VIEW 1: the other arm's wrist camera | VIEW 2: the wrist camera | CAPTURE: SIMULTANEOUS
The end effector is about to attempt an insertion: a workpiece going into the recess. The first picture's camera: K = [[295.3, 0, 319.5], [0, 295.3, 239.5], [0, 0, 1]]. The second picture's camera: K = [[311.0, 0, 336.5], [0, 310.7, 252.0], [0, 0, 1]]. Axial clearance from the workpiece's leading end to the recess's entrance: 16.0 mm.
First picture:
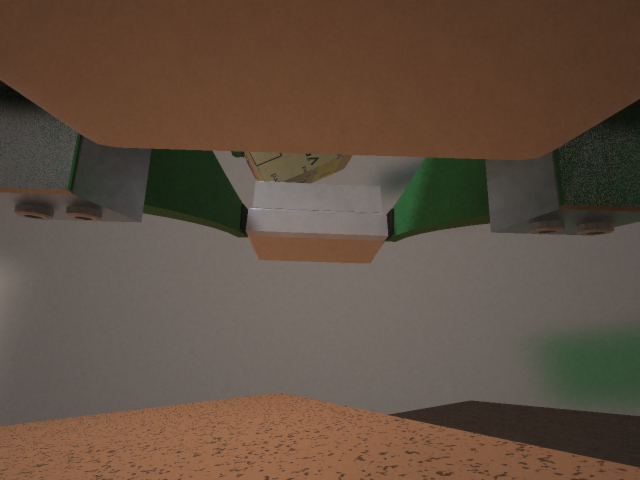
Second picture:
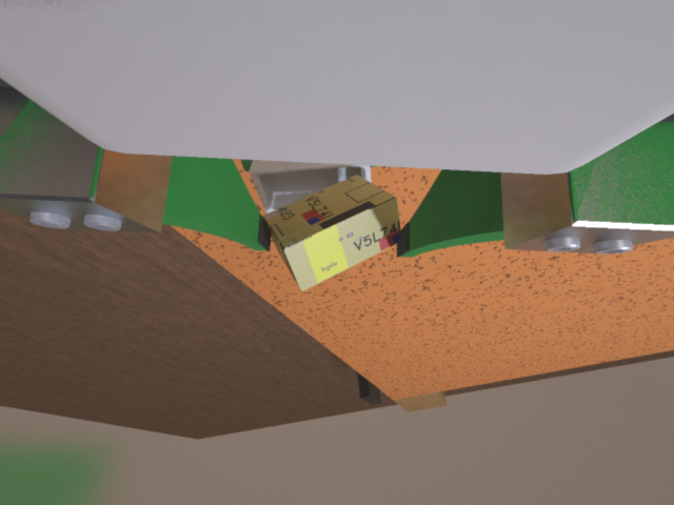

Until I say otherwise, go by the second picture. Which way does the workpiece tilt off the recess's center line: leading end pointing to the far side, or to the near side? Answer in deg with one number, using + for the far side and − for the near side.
24
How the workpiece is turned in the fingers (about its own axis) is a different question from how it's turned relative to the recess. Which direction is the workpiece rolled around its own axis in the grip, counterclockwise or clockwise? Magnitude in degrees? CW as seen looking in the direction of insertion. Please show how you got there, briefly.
Across its leading end, its midline runs from (271, 236) to (362, 194)
Square in the fingers, that would run from (267, 221) to (363, 208)
So it's rolled about 17° counterclockwise
Answer: 17° counterclockwise
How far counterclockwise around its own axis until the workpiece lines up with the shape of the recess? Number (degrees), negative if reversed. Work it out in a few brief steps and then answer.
Across its leading end, its midline runs from (271, 236) to (362, 194)
Matched to the recess, that would run from (270, 233) to (363, 197)
So it's rolled about 3° counterclockwise
Answer: -3
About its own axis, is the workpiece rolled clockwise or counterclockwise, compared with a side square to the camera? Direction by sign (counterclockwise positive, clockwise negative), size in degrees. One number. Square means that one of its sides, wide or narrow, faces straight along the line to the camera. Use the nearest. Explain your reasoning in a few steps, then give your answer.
Across its leading end, its midline runs from (271, 236) to (362, 194)
Square to the camera, that would run from (282, 251) to (354, 177)
So it's rolled about 24° clockwise
Answer: -24
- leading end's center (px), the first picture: (310, 177)
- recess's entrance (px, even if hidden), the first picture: (316, 200)
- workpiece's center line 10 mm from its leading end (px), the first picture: (302, 162)
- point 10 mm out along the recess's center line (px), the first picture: (317, 184)
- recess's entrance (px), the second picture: (312, 191)
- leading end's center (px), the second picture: (318, 214)
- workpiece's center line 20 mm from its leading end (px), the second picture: (334, 230)
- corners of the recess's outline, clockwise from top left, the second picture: (257, 177), (361, 168), (363, 205), (271, 211)
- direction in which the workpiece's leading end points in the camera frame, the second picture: [-0.43, -0.47, 0.77]
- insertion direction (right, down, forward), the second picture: [0.03, -0.79, 0.62]
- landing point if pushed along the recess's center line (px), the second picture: (320, 194)
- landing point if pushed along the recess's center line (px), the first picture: (309, 202)
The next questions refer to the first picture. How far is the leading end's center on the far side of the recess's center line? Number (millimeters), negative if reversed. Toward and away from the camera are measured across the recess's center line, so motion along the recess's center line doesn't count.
1.8
